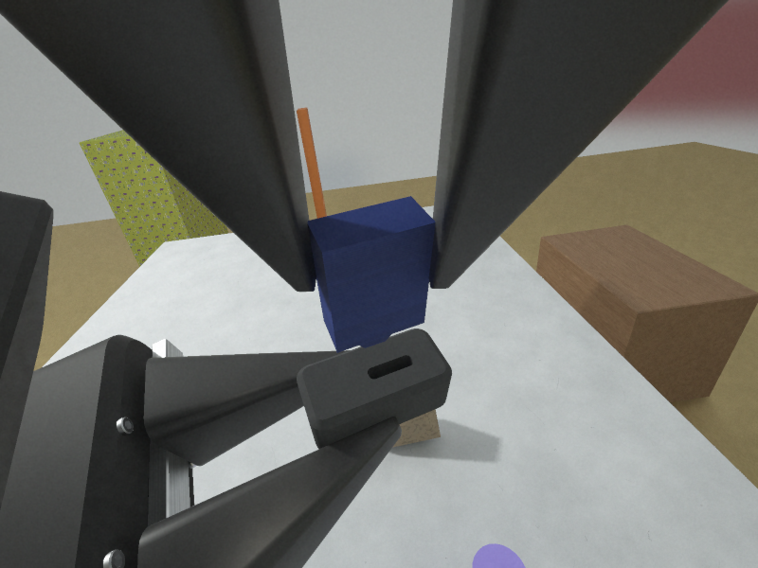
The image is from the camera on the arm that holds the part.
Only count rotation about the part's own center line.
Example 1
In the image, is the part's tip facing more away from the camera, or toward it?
away

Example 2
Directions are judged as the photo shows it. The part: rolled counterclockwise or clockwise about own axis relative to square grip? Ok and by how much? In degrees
21.5° counterclockwise

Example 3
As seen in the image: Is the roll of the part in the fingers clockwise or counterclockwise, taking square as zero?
counterclockwise
